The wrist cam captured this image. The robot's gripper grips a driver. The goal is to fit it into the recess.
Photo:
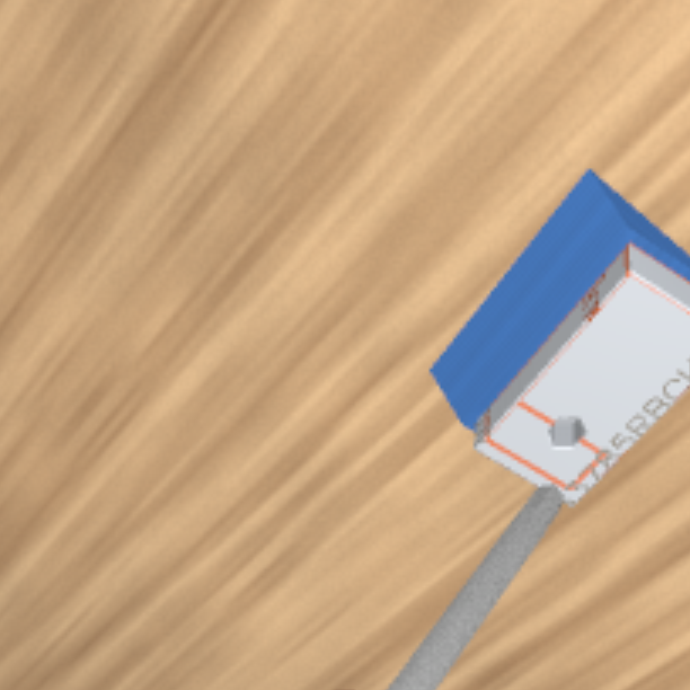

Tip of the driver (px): [548, 498]
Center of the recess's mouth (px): [566, 433]
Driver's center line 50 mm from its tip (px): [447, 639]
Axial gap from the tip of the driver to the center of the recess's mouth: 12.3 mm
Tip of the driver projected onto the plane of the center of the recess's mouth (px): [550, 451]
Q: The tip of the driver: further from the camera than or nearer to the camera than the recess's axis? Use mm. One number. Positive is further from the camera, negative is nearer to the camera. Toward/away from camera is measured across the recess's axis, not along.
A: 3.1
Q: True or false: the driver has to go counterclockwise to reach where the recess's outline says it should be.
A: False.
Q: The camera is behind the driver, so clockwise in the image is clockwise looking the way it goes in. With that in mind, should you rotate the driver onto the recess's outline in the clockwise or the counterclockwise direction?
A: Rotate it in the clockwise direction.
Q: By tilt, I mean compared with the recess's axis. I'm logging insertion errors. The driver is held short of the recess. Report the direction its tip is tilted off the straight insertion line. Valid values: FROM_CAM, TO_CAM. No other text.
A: FROM_CAM
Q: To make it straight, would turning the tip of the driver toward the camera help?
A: Yes
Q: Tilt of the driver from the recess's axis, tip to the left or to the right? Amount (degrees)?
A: Right, 15 deg
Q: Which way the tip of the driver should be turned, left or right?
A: It should be turned to the left.
